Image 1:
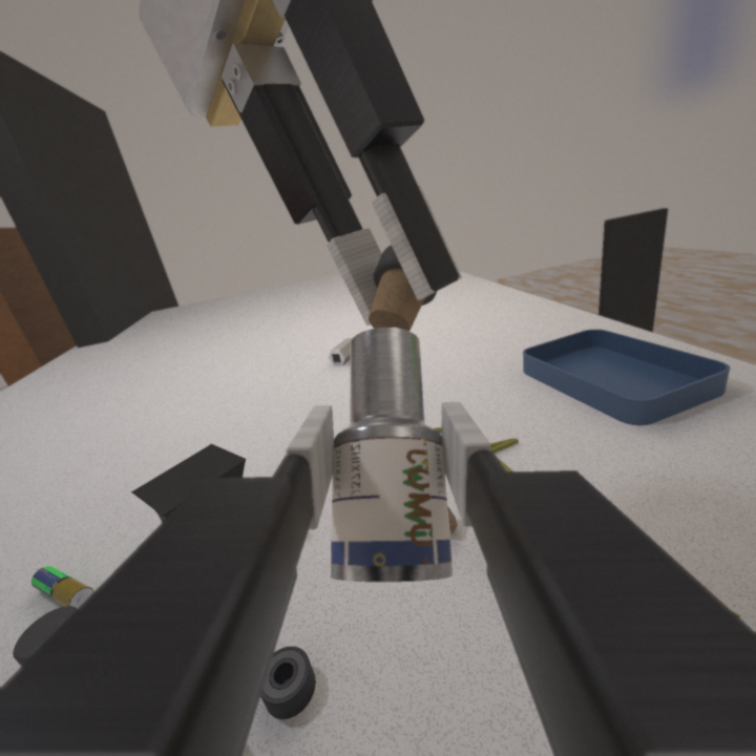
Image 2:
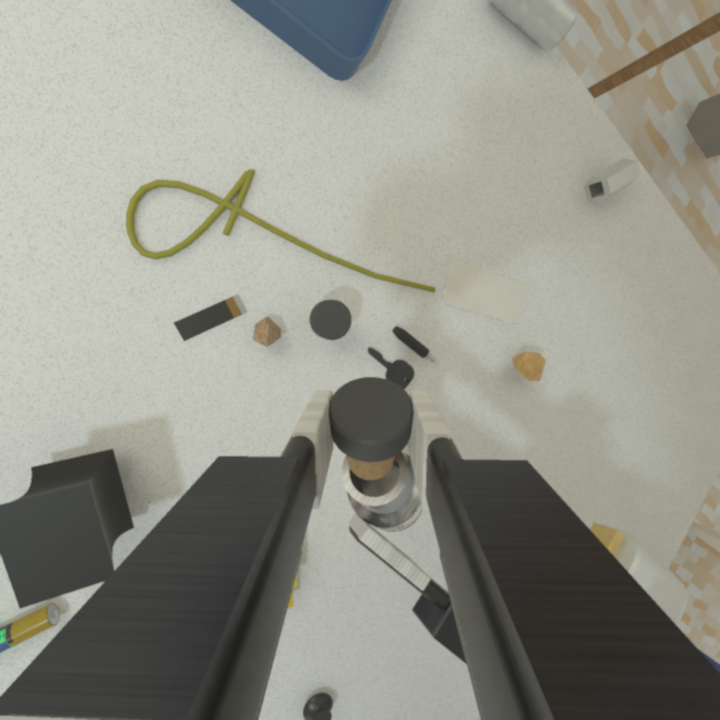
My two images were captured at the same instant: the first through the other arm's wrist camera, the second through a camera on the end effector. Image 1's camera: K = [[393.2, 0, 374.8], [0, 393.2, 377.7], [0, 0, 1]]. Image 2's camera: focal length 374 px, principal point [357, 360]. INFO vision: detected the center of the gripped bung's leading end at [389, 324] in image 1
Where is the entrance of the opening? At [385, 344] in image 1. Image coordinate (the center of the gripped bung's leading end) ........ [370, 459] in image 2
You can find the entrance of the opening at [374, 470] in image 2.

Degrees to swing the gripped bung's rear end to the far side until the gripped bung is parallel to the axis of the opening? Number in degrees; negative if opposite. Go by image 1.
-6

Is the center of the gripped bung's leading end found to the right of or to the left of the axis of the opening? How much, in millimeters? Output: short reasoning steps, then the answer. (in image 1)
Tip at [389, 324], opening at [385, 344]
Gap along the axis ≈ 9.7 mm
Pushed straight in, it lands at [389, 345]
Its miss has a component of 4.6 px right
Scale that way ≈ 2.54 px/mm
Offset = 4.6 / 2.54 = 1.8 mm
So: 1.8 mm right

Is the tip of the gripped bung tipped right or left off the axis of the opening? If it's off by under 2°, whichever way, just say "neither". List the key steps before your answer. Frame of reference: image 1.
Tip at [389, 324]
20 mm back along its center line: [403, 287]
If it were straight, that would be at [387, 283]
The difference has a component of 15.7 px right
At about 2.36 px/mm, that's 15.7 / 2.36 = 6.7 mm
Its rear end leans asin(6.7 / 20) = 20° that way, so its tip points left
So: Left

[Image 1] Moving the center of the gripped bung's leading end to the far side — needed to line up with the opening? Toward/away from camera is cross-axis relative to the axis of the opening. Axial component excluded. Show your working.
Image 1: tip at [389, 324], opening at [385, 344]
Image 2: tip at [370, 459], opening at [374, 470]
Let g be the gap along the axis, d the offset away from image 1's camera, and s the offset to the right in image 1
s ≈ 1.8 mm
In image 1 it looks 8.0 mm out along the axis: 0.89 g - 0.45 d = 8.0
In image 2 it looks 4.2 mm out along the axis: 0.23 g + 0.93 d + 0.29 s = 4.2
Solving: g = 9.8 mm, d = 1.5 mm
So: No
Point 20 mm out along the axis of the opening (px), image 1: [383, 300]
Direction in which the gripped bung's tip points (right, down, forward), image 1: [-0.32, 0.85, -0.42]
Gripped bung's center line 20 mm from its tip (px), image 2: [370, 428]
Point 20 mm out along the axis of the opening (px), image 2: [366, 459]
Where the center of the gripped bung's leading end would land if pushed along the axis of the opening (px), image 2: [373, 464]

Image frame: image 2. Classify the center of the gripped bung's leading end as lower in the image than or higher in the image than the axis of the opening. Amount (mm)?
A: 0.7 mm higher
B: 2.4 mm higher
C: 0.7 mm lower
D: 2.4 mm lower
B

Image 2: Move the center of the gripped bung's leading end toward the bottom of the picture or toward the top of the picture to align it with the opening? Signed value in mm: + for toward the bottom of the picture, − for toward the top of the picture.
2.4

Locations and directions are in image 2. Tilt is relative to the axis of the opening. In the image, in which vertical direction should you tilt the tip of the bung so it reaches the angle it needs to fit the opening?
Up
